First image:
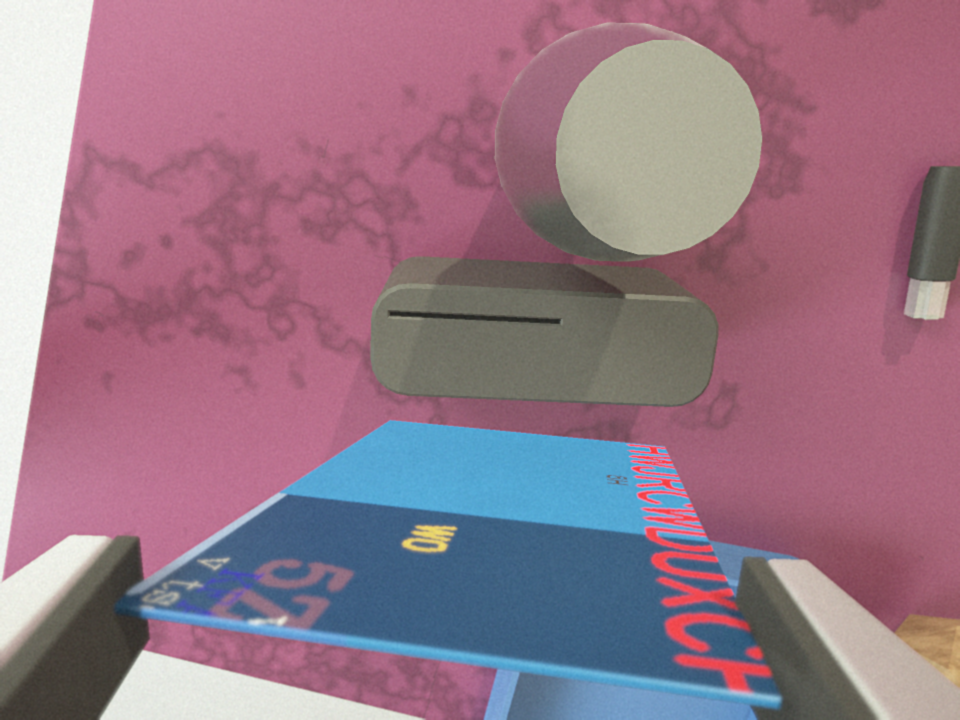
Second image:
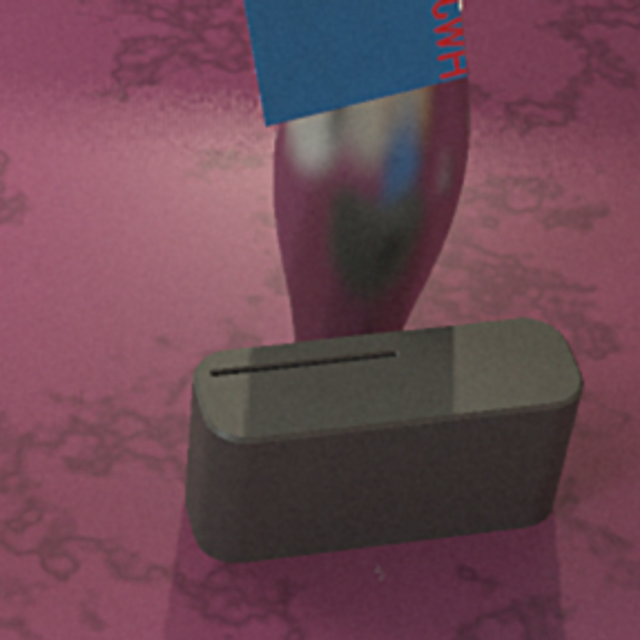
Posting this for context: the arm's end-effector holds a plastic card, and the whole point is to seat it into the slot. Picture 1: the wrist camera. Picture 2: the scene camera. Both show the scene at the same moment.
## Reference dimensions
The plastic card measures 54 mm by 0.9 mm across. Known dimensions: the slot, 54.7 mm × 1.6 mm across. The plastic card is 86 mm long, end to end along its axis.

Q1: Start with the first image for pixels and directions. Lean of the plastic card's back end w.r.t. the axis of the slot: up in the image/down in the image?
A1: Up

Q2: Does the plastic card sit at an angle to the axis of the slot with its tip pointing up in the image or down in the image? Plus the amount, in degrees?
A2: 11.9° down

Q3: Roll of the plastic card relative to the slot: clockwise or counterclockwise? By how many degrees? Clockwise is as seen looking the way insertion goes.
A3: 0.0°

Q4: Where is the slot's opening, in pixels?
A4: (475, 318)

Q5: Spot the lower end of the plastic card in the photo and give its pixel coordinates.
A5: (523, 435)

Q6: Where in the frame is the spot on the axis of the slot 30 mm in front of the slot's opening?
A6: (477, 344)

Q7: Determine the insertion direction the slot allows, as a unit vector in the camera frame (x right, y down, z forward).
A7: [-0.03, -0.30, 0.95]

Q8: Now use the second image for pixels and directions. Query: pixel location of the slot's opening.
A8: (305, 363)

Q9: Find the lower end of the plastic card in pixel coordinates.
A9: (366, 101)

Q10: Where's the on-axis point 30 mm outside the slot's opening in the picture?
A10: (314, 285)

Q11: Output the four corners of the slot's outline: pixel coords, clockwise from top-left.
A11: (214, 371), (393, 351), (394, 355), (215, 375)

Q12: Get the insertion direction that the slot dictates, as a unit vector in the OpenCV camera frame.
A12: [-0.05, 0.64, 0.77]

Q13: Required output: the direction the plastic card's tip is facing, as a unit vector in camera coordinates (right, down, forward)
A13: [0.17, 0.74, 0.65]

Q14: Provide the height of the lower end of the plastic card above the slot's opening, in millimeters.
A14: 92.7

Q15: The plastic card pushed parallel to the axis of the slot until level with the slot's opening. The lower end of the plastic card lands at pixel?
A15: (332, 358)

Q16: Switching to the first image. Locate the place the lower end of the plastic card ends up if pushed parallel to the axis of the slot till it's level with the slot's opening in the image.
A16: (501, 318)

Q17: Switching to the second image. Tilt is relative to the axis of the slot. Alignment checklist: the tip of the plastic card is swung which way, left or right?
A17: right

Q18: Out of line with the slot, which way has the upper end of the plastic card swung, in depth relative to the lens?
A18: Away from the lens

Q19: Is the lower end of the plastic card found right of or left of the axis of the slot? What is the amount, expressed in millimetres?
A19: 7.6 mm right

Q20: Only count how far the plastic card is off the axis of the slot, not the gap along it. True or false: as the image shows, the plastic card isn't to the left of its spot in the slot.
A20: True

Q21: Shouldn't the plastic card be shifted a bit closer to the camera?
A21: Yes

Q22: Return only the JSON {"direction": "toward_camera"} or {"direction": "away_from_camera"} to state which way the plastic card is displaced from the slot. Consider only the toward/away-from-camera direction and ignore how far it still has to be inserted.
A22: {"direction": "away_from_camera"}
